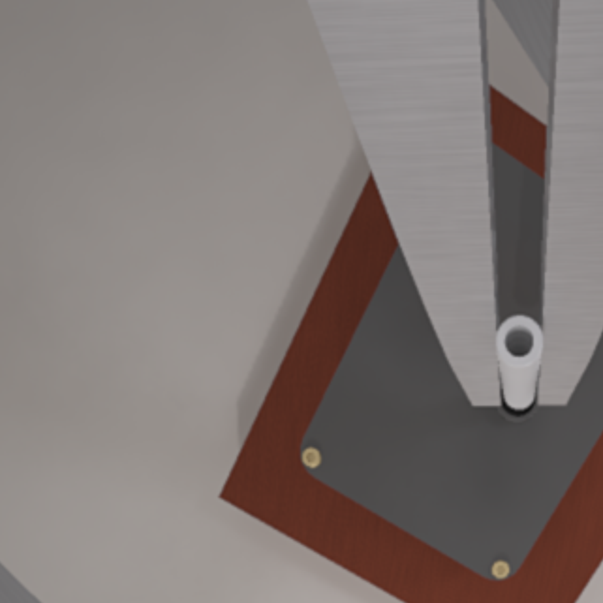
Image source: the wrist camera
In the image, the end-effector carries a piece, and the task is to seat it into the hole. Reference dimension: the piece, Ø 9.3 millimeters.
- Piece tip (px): [519, 392]
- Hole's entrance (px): [517, 397]
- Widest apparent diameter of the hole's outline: 39 px
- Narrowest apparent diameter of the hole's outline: 36 px
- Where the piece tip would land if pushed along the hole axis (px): [517, 398]
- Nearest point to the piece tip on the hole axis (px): [519, 391]
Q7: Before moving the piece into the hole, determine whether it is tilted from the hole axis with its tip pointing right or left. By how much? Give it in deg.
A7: 3° right
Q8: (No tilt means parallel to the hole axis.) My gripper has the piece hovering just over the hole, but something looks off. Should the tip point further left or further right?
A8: Further left.
